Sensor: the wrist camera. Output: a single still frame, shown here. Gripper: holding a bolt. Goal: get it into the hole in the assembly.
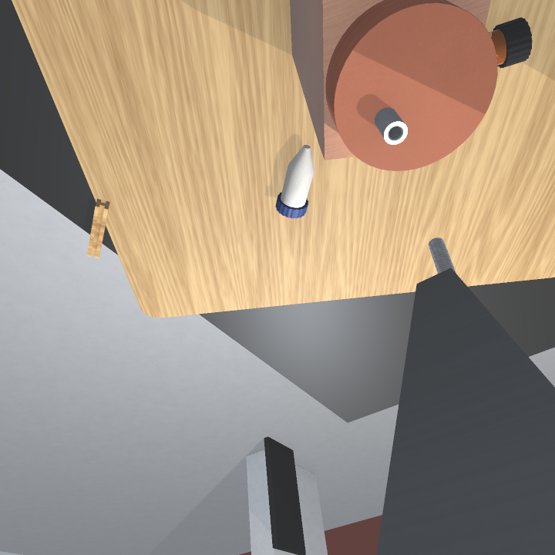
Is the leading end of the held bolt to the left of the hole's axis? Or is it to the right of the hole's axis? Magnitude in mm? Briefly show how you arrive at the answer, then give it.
Tip at [436, 243], hole at [395, 133]
Gap along the axis ≈ 60.7 mm
Pushed straight in, it lands at [376, 142]
Its miss has a component of 17.9 px to the left
Scale that way ≈ 2.76 px/mm
Offset = 17.9 / 2.76 = 6.5 mm
Answer: Left, 6.5 mm
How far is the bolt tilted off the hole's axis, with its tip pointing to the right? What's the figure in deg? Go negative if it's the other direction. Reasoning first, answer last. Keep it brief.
Tip at [436, 243]
10 mm back along its center line: [445, 269]
If it were straight, that would be at [450, 267]
The difference has a component of 4.6 px to the left
At about 4.03 px/mm, that's 4.6 / 4.03 = 1.1 mm
Its back end leans asin(1.1 / 10) = 6° that way, so its tip points to the right
Answer: +6
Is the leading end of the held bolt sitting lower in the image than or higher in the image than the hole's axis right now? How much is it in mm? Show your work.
Tip at [436, 243], hole at [395, 133]
Gap along the axis ≈ 60.7 mm
Pushed straight in, it lands at [376, 142]
Its miss has a component of 8.5 px toward the bottom of the picture
Scale that way ≈ 2.72 px/mm
Offset = 8.5 / 2.72 = 3.1 mm
Answer: Lower, 3.1 mm
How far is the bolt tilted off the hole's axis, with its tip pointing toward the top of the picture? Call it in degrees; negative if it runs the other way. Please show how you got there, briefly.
Tip at [436, 243]
10 mm back along its center line: [445, 269]
If it were straight, that would be at [450, 267]
The difference has a component of 1.5 px toward the bottom of the picture
At about 3.35 px/mm, that's 1.5 / 3.35 = 0.4 mm
Its back end leans asin(0.4 / 10) = 2° that way, so its tip points toward the top of the picture
Answer: +2
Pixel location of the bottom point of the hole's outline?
[394, 139]
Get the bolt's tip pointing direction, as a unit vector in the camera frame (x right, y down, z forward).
[0.03, -0.69, 0.73]
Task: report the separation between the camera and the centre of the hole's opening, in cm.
17.5 cm
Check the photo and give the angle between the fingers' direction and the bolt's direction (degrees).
4 degrees
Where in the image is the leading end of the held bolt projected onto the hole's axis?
[463, 231]
